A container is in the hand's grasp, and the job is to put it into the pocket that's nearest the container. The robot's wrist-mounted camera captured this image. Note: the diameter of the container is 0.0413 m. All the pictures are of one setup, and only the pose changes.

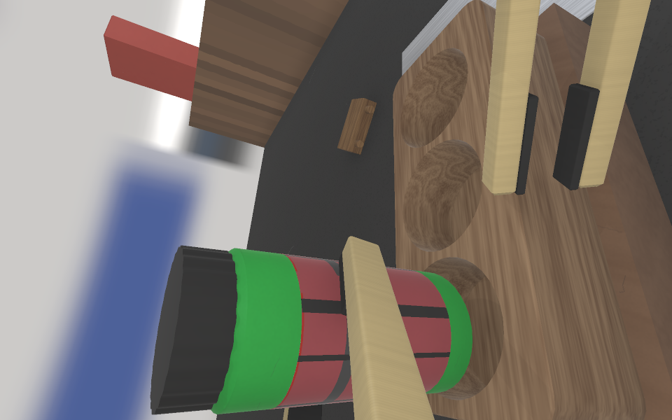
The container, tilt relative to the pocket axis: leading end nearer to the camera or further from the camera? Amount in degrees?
6° further
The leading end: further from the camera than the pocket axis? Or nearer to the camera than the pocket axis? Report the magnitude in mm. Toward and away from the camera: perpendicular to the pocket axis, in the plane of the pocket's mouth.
5 mm further
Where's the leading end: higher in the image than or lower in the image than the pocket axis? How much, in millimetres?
3 mm lower
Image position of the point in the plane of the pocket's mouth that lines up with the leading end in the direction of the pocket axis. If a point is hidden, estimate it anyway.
[437, 330]

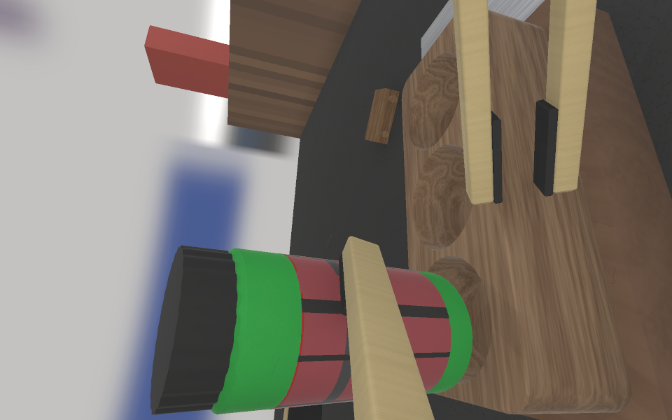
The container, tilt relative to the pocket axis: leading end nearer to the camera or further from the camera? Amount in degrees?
13° further
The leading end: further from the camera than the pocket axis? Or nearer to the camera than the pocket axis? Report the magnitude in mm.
7 mm nearer
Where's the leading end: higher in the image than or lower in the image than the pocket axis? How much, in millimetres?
5 mm lower
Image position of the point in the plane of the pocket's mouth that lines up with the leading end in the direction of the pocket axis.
[460, 330]

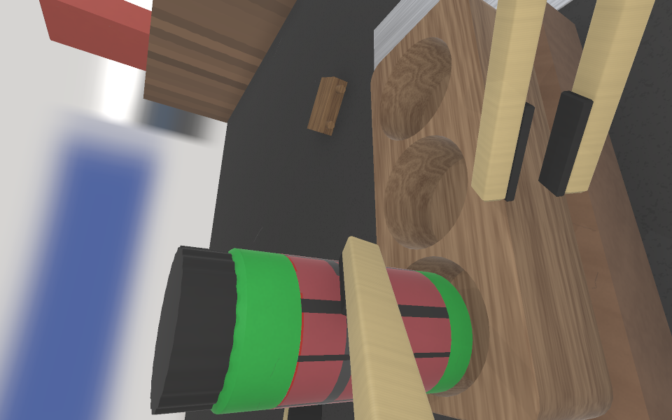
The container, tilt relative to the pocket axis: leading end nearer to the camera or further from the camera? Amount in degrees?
0°
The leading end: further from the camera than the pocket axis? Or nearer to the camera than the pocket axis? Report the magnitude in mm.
1 mm further
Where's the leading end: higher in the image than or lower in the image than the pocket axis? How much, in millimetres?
2 mm lower
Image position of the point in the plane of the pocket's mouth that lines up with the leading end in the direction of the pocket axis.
[429, 329]

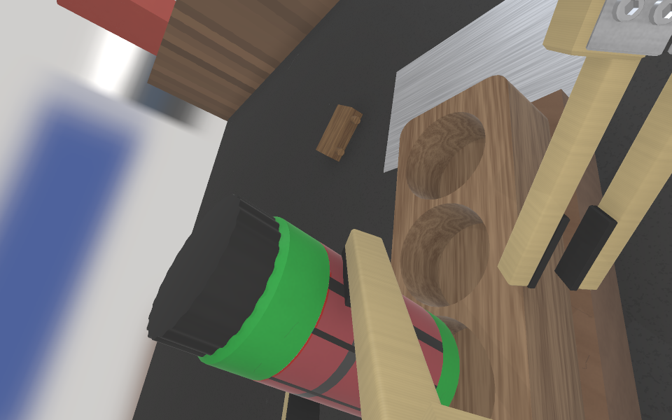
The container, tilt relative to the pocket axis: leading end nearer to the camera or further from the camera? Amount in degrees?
4° further
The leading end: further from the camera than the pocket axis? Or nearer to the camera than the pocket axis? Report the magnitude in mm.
4 mm nearer
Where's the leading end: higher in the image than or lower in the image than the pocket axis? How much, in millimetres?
3 mm higher
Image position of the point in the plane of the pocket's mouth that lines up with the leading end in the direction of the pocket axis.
[444, 371]

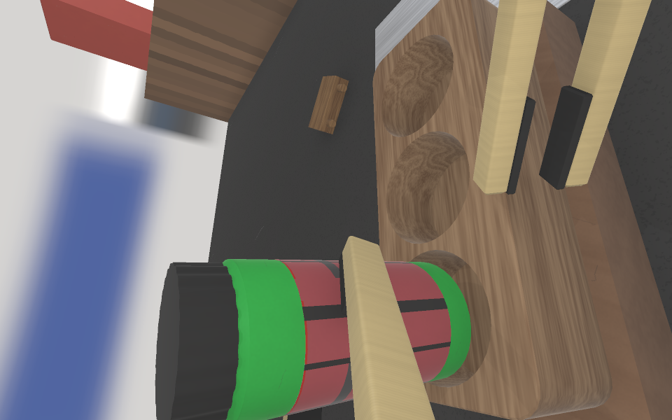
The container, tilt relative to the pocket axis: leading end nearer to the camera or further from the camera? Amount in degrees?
1° further
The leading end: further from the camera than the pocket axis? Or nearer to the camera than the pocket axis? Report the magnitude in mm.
1 mm further
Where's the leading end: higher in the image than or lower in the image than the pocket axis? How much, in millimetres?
1 mm lower
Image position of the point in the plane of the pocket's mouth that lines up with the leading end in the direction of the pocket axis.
[430, 317]

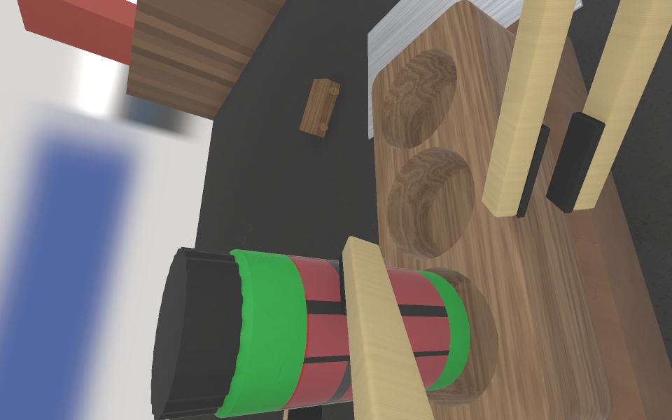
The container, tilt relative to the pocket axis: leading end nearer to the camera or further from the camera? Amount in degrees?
0°
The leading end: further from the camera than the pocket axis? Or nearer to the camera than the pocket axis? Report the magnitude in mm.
2 mm further
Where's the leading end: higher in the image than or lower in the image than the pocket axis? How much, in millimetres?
2 mm higher
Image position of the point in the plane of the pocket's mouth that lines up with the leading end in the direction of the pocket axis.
[433, 327]

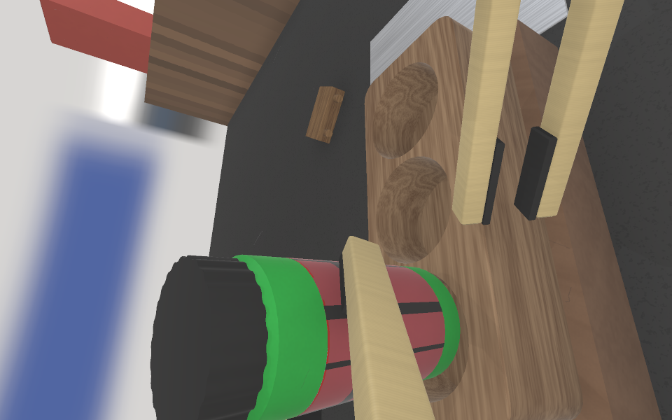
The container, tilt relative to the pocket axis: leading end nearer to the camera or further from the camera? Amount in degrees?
11° further
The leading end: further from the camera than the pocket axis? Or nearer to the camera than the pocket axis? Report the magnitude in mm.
2 mm nearer
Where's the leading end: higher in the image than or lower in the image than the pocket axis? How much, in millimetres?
4 mm higher
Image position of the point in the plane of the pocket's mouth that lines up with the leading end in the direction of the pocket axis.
[421, 320]

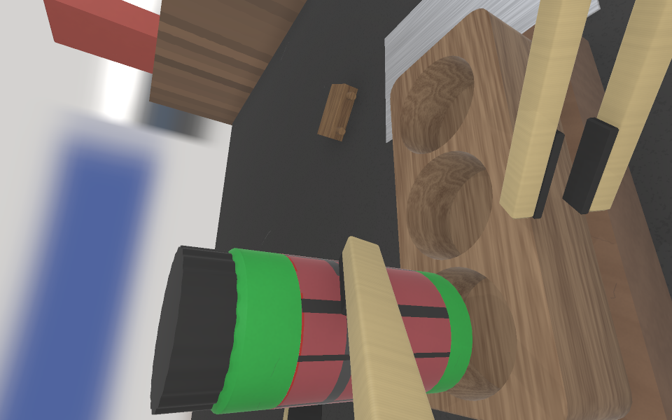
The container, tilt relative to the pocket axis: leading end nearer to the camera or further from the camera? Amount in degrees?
0°
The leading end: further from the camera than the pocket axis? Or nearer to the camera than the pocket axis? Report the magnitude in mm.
0 mm
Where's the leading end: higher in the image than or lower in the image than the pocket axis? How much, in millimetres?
0 mm
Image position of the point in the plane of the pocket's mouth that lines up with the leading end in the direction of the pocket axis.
[457, 329]
